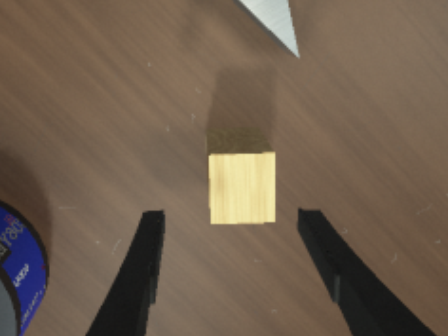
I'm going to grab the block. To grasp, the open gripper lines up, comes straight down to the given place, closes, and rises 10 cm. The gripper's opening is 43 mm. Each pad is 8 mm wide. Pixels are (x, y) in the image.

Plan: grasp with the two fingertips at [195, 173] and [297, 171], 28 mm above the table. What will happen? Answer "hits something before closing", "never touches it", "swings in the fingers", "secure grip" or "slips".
secure grip
